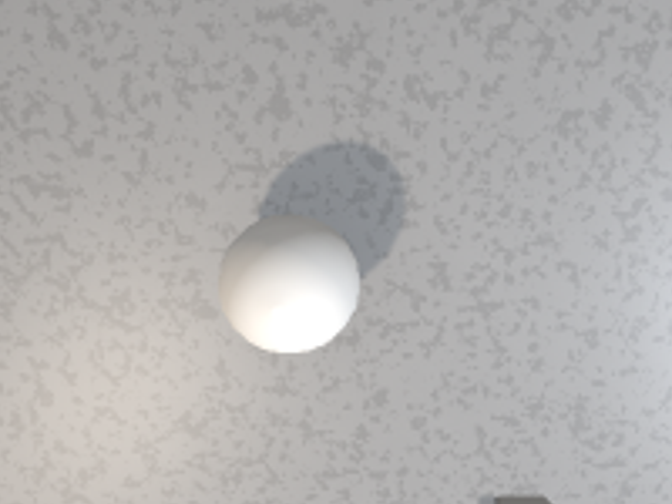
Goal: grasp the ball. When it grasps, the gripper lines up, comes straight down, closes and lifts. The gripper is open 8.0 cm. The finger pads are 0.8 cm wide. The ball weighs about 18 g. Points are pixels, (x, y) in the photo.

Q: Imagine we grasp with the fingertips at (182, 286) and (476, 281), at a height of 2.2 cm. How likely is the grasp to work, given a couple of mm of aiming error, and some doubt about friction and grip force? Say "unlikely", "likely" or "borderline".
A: likely
